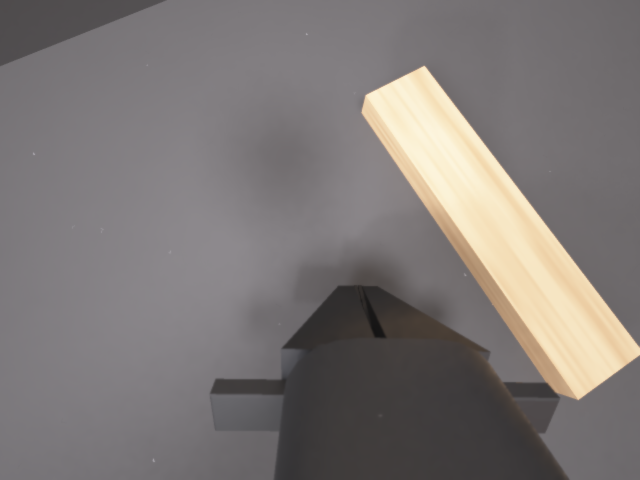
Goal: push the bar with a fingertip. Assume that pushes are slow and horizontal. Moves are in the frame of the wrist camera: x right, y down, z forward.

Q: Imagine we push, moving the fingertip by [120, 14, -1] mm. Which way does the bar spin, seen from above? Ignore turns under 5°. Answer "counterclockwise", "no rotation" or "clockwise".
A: counterclockwise
